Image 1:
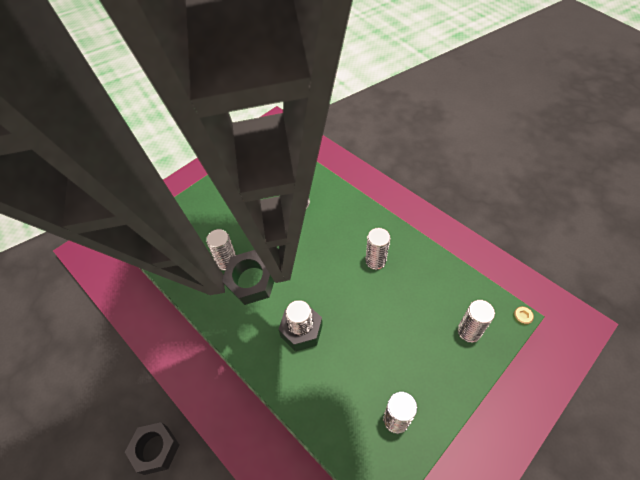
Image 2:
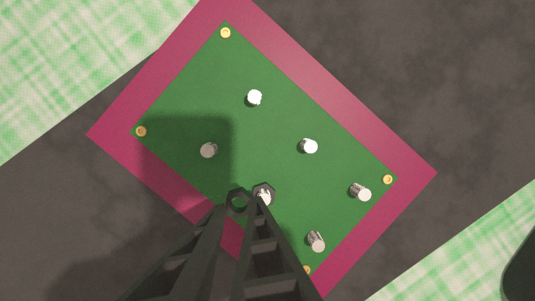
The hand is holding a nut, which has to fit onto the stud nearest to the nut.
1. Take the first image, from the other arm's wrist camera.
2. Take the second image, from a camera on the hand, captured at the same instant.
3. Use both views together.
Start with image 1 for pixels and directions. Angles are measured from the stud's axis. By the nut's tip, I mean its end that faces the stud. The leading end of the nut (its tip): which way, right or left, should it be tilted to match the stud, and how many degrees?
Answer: Left, 5°
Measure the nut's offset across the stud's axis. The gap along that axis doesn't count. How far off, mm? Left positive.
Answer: 11.1 mm
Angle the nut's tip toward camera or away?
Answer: toward
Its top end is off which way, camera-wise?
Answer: Toward the camera.
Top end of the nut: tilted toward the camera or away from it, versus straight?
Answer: Toward
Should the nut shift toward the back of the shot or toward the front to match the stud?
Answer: Toward the front
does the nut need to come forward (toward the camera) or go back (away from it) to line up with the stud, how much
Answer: forward, 7.0 mm
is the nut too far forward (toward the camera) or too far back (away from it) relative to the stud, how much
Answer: too far back, 7.0 mm
